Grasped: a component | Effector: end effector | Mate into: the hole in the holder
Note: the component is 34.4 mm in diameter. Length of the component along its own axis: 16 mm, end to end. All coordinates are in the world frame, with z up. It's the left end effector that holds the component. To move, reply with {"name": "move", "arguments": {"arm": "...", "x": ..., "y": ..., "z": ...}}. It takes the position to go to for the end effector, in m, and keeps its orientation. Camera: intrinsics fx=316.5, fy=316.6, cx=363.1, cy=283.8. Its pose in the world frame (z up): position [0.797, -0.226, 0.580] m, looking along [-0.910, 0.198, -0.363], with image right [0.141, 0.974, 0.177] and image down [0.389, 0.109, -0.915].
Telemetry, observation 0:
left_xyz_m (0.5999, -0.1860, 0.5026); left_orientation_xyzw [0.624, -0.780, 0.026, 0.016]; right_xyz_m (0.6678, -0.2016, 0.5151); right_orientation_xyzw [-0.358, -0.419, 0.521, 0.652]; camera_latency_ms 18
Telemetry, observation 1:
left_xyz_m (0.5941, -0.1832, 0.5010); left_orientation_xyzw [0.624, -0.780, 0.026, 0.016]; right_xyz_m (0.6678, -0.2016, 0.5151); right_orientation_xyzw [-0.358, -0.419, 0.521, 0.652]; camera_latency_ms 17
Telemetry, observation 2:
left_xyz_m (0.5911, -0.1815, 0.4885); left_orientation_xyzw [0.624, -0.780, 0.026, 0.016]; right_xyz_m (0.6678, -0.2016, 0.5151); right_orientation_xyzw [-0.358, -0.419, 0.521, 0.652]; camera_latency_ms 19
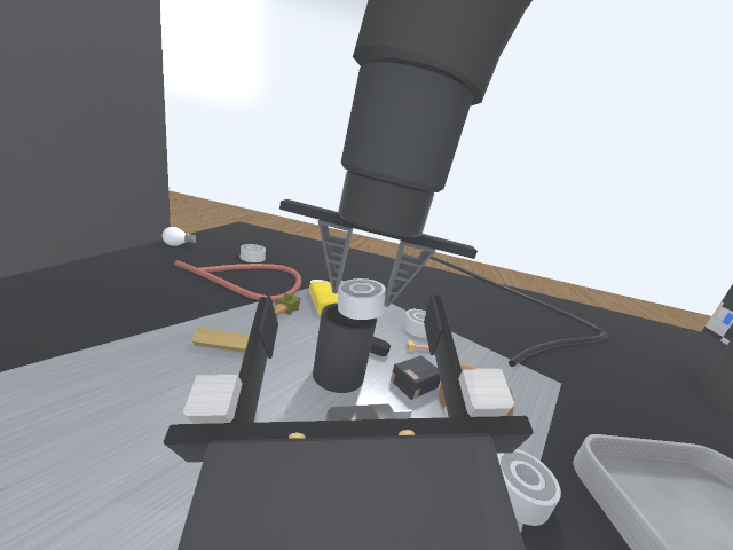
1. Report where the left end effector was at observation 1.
(0.5941, -0.1832, 0.5010)
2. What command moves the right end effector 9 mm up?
{"name": "move", "arguments": {"arm": "right", "x": 0.6678, "y": -0.2016, "z": 0.5241}}
